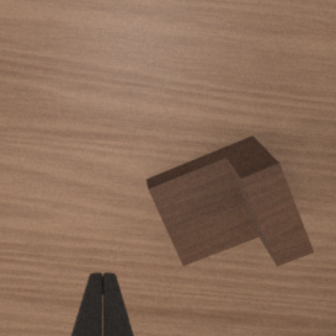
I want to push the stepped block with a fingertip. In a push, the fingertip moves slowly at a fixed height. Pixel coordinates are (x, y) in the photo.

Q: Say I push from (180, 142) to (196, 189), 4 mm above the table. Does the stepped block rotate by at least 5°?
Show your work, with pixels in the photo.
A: In the photo, it goes mostly down.
The center of mass is at (236, 201). Projected to the push's height, it's at (230, 193).
The push's line passes left of the center of mass.
Pushing down, left of the center of mass, turns it counterclockwise.
Answer: Yes.
